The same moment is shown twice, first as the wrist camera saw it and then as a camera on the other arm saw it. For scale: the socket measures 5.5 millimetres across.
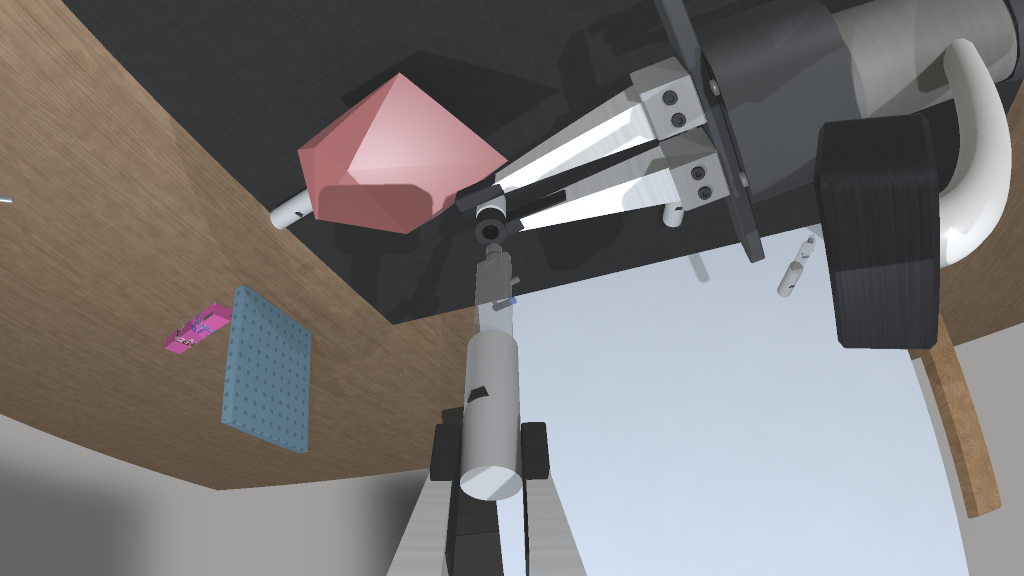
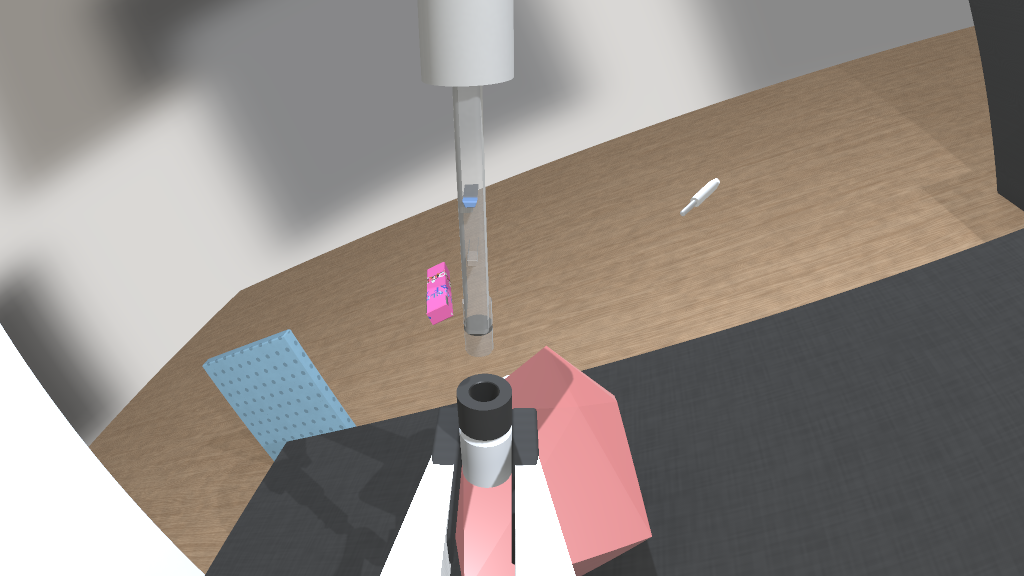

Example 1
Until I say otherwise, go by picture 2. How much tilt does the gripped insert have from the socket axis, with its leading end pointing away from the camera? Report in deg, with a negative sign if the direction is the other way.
0
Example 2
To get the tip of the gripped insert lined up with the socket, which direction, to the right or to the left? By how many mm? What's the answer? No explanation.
0.6 mm right
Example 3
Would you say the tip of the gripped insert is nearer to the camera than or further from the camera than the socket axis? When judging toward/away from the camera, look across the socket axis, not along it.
nearer
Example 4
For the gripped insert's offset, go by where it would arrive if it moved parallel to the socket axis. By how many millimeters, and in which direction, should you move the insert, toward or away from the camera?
1.2 mm away from the camera
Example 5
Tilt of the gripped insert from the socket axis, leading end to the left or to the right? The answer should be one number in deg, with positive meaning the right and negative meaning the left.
1
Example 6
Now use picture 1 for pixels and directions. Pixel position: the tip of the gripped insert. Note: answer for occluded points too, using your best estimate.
(494, 249)
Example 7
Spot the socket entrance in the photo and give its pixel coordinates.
(490, 232)
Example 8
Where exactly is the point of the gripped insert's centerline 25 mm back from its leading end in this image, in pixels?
(493, 297)
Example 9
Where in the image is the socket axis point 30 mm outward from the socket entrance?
(489, 284)
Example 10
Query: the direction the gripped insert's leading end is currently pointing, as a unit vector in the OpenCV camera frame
[-0.02, -0.59, 0.80]
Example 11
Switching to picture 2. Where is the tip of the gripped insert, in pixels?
(479, 348)
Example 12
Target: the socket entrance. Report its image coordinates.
(484, 391)
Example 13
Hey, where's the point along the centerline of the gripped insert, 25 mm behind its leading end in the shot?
(473, 216)
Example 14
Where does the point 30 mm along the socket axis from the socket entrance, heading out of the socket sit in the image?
(479, 248)
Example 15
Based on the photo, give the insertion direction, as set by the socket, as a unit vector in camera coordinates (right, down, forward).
[0.00, 0.85, 0.52]
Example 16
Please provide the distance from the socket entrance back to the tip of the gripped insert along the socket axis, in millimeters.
11.0
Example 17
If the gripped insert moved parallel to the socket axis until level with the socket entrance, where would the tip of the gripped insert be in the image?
(481, 395)
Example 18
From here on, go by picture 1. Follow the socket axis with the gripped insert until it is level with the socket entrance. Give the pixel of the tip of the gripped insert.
(494, 232)
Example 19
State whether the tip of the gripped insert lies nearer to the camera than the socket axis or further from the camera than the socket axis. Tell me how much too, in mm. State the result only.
0.2 mm nearer
